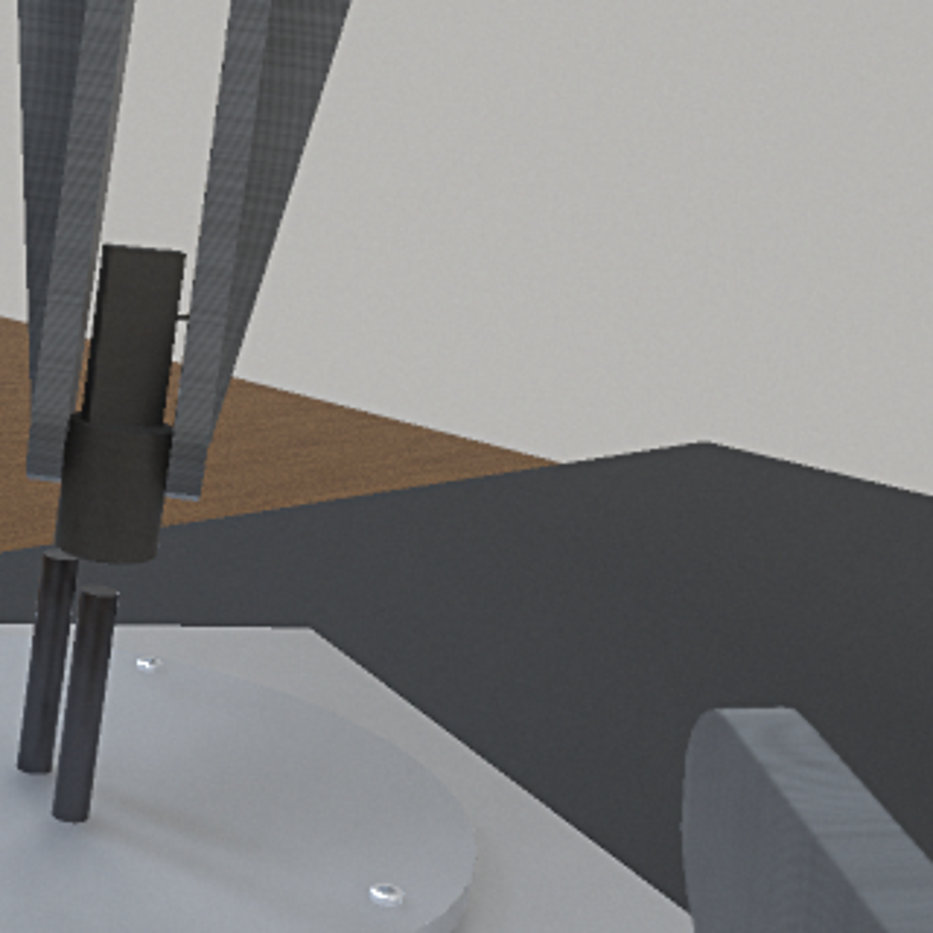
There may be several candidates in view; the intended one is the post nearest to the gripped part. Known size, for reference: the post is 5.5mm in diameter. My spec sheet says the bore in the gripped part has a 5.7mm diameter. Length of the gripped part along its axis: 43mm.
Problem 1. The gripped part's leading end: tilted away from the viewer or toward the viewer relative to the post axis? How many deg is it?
0 deg
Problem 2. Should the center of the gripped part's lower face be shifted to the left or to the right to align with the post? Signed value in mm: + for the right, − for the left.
0
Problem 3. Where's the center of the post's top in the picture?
(99, 590)
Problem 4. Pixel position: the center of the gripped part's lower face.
(105, 550)
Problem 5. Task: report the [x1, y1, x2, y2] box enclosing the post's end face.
[80, 584, 118, 596]
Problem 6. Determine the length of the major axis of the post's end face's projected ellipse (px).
39 px
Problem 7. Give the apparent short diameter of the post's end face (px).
11 px
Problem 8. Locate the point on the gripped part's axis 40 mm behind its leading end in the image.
(142, 269)
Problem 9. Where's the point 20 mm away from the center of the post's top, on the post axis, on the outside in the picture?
(117, 453)
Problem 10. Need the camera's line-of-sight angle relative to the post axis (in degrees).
74 deg
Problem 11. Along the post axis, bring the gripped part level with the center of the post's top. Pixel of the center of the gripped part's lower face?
(99, 590)
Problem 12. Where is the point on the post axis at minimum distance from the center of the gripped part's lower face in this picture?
(105, 550)
